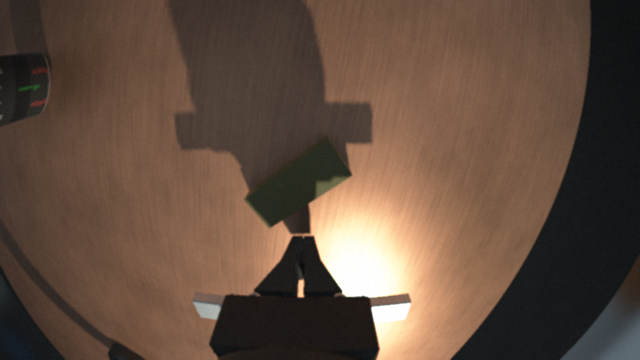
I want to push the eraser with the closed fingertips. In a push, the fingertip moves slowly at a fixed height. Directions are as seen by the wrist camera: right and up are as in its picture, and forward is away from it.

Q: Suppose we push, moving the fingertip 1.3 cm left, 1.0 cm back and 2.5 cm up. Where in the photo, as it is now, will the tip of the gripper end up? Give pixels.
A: (277, 203)

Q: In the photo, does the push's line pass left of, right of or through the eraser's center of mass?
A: Left of it

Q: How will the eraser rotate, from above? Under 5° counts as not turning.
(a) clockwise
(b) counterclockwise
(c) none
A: a
